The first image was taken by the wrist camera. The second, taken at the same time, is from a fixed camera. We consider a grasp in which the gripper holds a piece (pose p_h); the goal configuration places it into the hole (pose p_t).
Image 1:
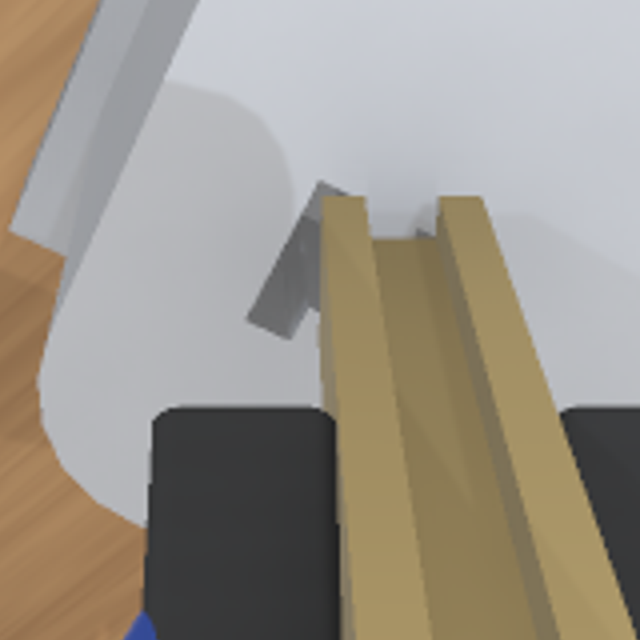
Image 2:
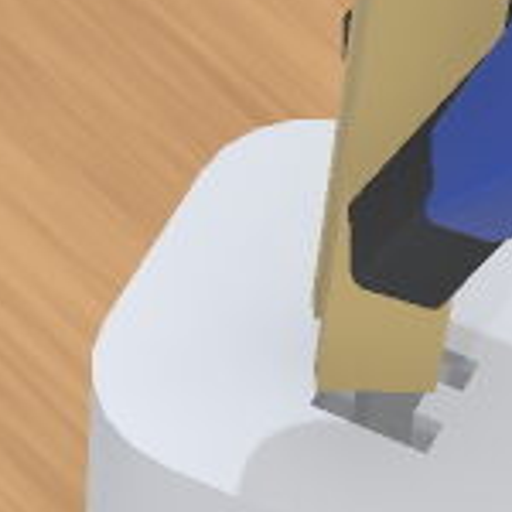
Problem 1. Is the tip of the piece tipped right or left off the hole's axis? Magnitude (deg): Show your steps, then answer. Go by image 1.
Tip at [397, 271]
30 mm back along its center line: [452, 572]
If it were straight, that would be at [483, 565]
The difference has a component of 31.0 px left
At about 25.49 px/mm, that's 31.0 / 25.49 = 1.2 mm
Its tail end leans asin(1.2 / 30) = 2° that way, so its tip points right
Final answer: 2 degrees right
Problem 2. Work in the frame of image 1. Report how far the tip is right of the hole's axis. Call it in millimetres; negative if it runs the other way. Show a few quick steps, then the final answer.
Tip at [397, 271], hole at [353, 286]
Gap along the axis ≈ 2.0 mm
Pushed straight in, it lands at [393, 258]
Its miss has a component of 46.2 px right
Scale that way ≈ 17.03 px/mm
Offset = 46.2 / 17.03 = 2.7 mm
Final answer: 2.7
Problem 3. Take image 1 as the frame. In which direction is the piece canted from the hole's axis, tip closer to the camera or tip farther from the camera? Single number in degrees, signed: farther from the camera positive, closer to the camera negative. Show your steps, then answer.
Tip at [397, 271]
30 mm back along its center line: [452, 572]
If it were straight, that would be at [483, 565]
The difference has a component of 0.2 px closer to the camera
At about 20.47 px/mm, that's 0.2 / 20.47 = 0.0 mm
Its tail end leans asin(0.0 / 30) = 0° that way
Final answer: 0
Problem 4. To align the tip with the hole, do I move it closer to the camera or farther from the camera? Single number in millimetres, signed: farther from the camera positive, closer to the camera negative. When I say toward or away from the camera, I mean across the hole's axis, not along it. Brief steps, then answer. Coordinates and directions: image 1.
Image 1: tip at [397, 271], hole at [353, 286]
Image 2: tip at [373, 342], hole at [394, 383]
Let g be the gap along the axis, d the offset away from image 1's camera, and s the offset to the right in image 1
s ≈ 2.7 mm
In image 1 it looks -0.2 mm out along the axis: 0.4 g + 0.92 d - 0.04 s = -0.2
In image 2 it looks 2.8 mm out along the axis: 0.6 g + 0.33 d + 0.73 s = 2.8
Solving: g = 1.9 mm, d = -0.9 mm
Final answer: 0.9
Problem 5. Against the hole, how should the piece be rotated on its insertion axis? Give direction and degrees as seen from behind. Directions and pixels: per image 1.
Clockwise 27°
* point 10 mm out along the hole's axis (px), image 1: [369, 360]
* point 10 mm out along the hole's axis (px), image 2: [406, 302]
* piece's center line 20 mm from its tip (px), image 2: [399, 181]
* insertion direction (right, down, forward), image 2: [-0.01, 0.57, 0.82]
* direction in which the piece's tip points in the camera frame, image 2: [-0.02, 0.54, 0.84]
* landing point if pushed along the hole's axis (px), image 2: [371, 358]
